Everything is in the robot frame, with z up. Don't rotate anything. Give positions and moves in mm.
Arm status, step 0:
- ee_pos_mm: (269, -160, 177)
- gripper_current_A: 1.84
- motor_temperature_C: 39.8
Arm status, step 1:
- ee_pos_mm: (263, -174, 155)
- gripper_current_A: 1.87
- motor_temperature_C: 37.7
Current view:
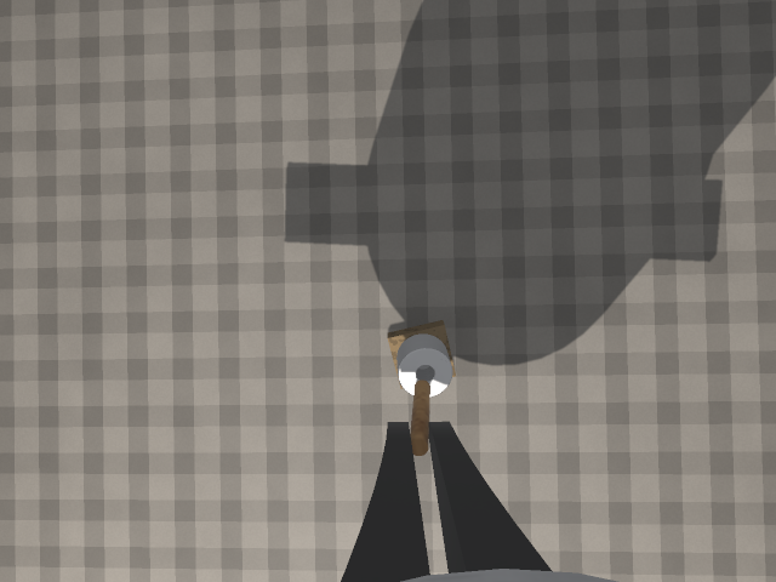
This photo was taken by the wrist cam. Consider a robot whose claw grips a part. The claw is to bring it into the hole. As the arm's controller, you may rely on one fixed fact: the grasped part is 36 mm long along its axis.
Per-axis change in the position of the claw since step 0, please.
(-6, -14, -22)
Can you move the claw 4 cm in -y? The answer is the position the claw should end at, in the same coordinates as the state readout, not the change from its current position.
(263, -214, 155)
